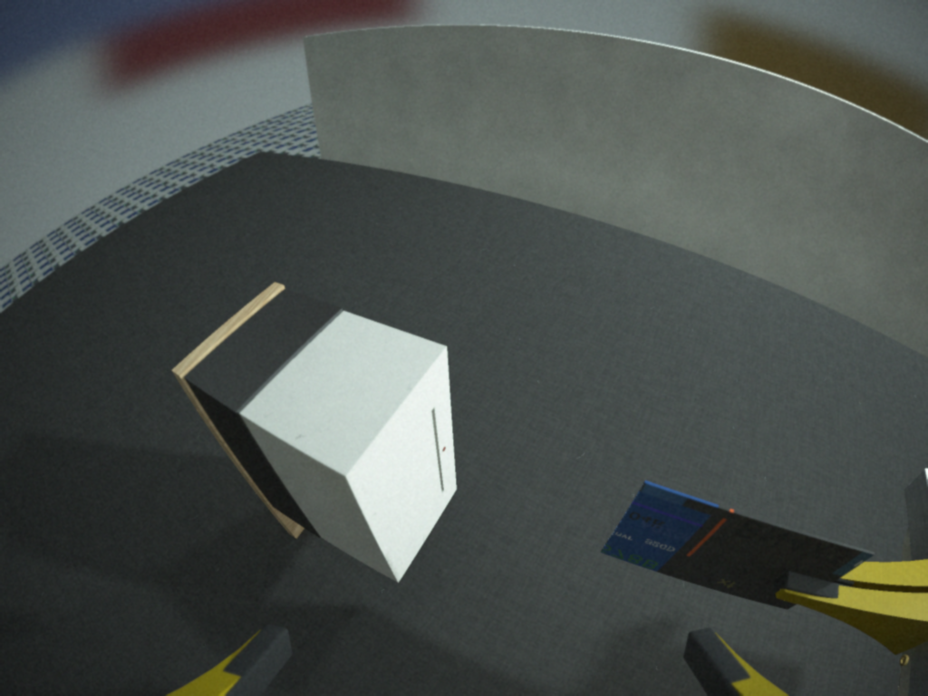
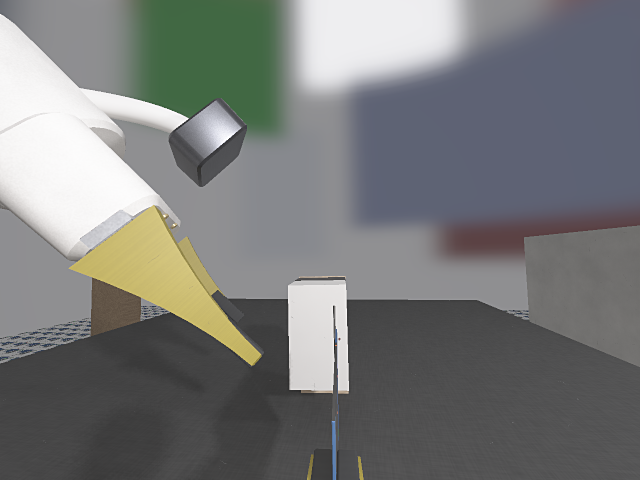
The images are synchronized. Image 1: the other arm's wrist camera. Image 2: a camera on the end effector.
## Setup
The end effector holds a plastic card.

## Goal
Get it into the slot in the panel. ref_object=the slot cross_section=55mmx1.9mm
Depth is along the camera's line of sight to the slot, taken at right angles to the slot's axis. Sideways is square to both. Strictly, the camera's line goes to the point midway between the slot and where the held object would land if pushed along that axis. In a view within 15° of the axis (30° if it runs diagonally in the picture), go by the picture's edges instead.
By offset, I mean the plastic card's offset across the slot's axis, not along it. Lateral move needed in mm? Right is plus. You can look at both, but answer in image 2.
-2 mm
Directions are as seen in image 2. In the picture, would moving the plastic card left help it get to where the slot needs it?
Yes
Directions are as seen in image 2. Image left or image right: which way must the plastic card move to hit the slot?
Image left
